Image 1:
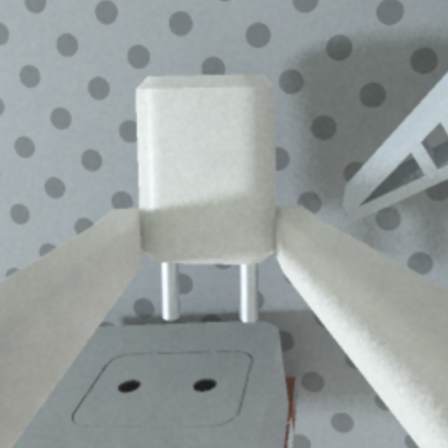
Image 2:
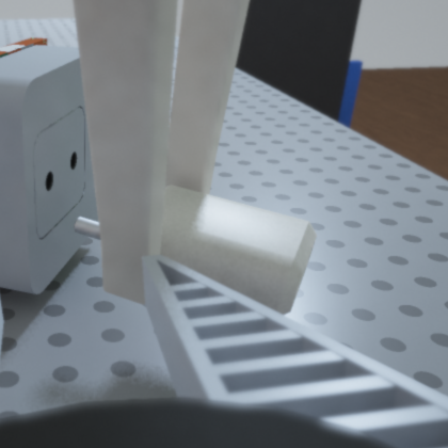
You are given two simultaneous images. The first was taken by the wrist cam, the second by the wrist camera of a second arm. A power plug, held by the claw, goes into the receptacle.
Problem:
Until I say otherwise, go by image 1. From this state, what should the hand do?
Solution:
Tilt the power plug's rear end 8° left and 3° to the near side, pivoting on its tip. Turn it 4° clockwise, as seen from its rear end. Shift the power plug 0.0129 m left and 0.0019 m to the near side. Then guide it straight in.
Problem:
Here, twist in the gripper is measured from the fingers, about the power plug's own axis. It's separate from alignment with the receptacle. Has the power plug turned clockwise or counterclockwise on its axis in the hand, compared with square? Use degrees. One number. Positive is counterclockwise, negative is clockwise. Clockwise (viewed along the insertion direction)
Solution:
-8
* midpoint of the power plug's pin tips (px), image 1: (210, 319)
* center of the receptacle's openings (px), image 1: (166, 385)
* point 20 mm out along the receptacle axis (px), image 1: (153, 308)
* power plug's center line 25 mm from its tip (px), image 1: (207, 217)
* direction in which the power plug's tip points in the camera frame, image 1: [0.02, 0.99, 0.11]
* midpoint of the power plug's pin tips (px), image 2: (92, 209)
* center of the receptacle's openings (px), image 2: (62, 170)
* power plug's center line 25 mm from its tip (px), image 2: (176, 234)
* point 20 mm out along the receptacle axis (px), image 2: (126, 178)
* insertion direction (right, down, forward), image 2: [-0.94, -0.16, 0.31]
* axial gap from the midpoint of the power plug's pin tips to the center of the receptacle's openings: 0.0138 m
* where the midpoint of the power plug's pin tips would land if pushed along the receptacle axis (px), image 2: (47, 202)
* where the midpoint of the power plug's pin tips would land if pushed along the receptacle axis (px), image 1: (218, 371)
